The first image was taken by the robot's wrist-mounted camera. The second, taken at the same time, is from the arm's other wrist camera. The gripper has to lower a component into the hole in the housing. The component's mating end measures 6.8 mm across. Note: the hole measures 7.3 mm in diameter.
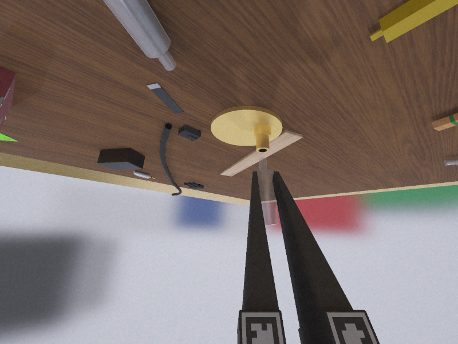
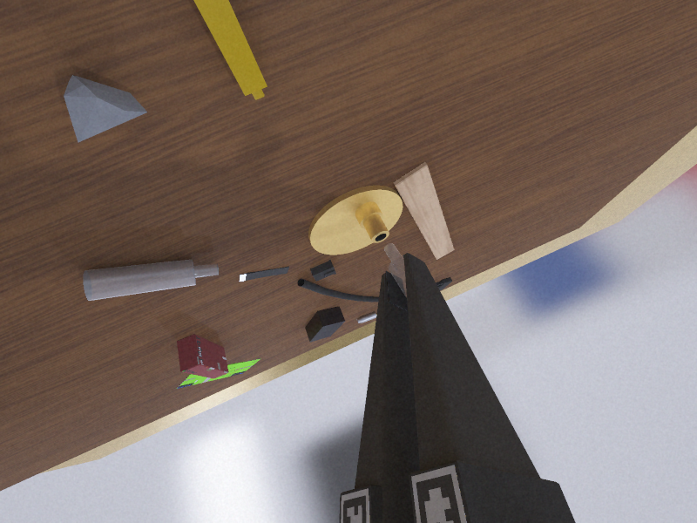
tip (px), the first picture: [262, 158]
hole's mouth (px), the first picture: [262, 150]
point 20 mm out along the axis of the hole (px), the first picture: [263, 171]
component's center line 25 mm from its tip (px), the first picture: [265, 185]
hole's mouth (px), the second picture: [380, 237]
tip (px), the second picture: [388, 246]
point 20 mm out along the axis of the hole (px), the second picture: [395, 264]
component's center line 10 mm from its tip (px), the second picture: [397, 259]
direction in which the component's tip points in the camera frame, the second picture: [-0.43, -0.76, 0.48]
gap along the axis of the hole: 6.7 mm
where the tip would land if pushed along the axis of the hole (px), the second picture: [383, 237]
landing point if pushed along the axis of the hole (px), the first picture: [262, 151]
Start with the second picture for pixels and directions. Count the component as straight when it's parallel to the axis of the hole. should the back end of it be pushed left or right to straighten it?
left
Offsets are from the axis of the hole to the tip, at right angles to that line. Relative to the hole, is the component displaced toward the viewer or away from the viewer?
Away from the viewer
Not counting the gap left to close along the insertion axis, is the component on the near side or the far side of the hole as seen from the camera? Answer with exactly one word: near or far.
far
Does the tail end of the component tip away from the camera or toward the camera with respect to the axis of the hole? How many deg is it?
2 deg toward
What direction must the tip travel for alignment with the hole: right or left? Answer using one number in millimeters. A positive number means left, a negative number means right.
1.5
